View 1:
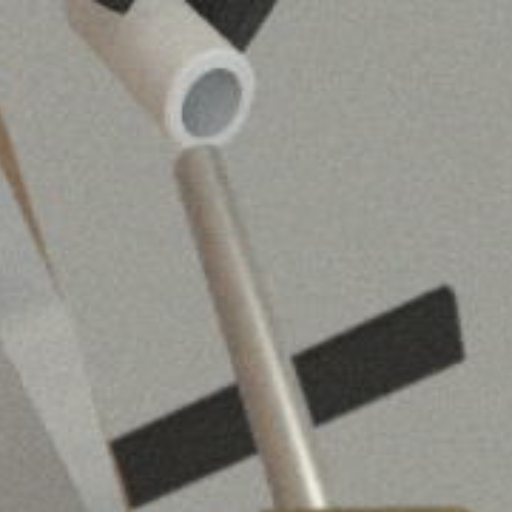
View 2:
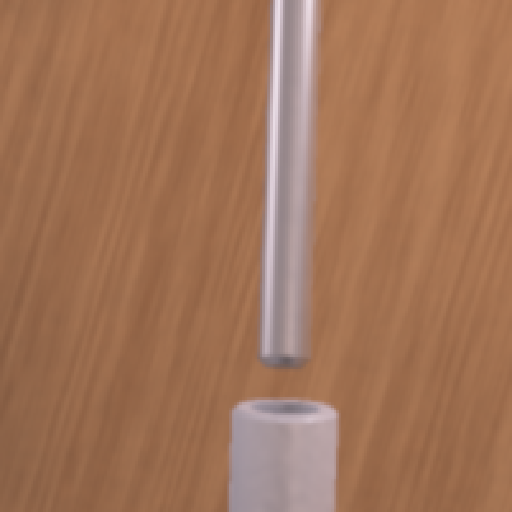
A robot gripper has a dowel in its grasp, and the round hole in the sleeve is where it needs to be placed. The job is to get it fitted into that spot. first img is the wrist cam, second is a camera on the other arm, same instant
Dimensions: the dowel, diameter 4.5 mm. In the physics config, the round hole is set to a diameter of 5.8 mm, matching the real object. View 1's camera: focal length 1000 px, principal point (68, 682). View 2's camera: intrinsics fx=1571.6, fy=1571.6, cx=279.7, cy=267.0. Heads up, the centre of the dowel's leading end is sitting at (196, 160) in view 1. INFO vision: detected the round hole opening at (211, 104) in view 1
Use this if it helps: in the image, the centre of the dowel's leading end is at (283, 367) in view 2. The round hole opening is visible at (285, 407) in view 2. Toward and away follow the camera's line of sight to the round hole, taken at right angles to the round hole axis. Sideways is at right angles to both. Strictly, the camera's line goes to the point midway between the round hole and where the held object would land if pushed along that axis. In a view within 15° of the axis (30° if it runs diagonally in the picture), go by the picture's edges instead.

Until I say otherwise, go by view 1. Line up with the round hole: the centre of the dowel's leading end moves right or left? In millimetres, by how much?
4.0 mm right
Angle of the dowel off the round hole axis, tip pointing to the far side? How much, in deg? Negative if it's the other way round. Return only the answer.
-1
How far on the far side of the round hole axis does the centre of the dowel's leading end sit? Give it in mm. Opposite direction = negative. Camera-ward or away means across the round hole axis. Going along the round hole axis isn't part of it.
0.5
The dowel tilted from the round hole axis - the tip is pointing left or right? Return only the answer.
Right
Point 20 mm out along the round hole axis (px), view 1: (323, 219)
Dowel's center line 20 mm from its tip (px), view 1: (251, 333)
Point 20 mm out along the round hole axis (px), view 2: (294, 166)
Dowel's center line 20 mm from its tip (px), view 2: (291, 140)
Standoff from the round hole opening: 2.8 mm
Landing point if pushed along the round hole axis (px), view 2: (282, 399)
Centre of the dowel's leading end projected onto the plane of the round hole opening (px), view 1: (183, 145)
